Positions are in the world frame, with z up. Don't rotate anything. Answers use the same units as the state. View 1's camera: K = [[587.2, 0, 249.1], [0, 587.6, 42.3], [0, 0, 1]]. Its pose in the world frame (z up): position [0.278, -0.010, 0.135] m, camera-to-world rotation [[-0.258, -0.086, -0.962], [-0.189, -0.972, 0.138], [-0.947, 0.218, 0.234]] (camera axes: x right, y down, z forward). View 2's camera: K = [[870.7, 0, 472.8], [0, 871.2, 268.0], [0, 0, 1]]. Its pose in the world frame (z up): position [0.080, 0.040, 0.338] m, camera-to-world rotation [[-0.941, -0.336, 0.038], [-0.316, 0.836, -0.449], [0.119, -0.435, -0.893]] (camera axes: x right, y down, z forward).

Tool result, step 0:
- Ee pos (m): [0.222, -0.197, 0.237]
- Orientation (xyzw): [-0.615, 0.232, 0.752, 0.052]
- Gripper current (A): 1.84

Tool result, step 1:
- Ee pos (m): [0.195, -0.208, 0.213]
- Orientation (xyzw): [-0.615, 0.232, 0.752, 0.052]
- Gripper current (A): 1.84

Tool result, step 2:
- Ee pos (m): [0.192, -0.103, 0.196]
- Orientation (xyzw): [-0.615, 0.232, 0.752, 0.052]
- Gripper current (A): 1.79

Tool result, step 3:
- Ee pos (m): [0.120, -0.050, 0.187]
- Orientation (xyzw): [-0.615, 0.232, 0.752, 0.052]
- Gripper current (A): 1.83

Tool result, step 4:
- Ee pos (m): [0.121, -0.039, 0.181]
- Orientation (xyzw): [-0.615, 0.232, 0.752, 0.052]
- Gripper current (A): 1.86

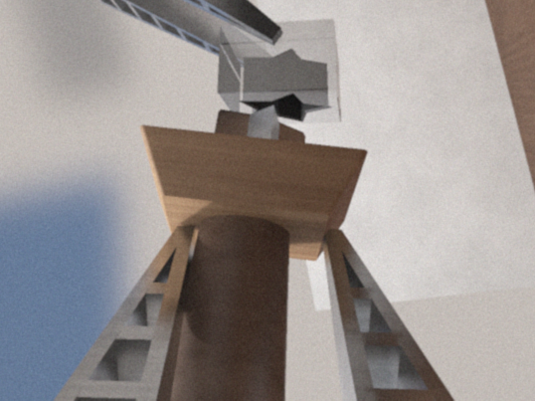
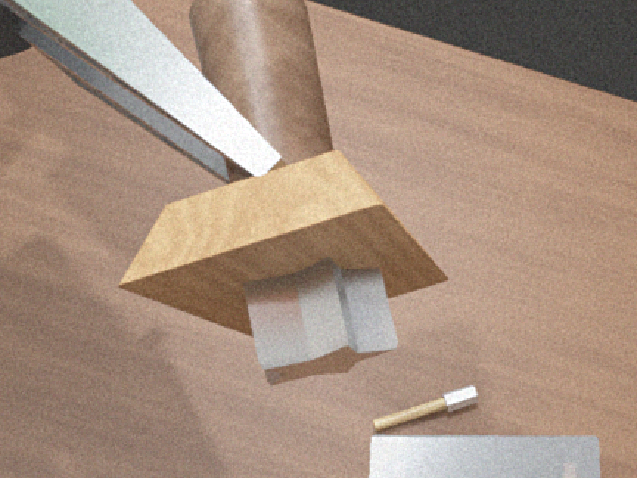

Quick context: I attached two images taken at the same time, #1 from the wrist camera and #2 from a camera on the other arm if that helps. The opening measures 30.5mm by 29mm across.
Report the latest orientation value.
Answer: [-0.615, 0.232, 0.752, 0.052]
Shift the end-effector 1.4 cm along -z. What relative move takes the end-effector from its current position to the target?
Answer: [0.000, 0.000, -0.014]
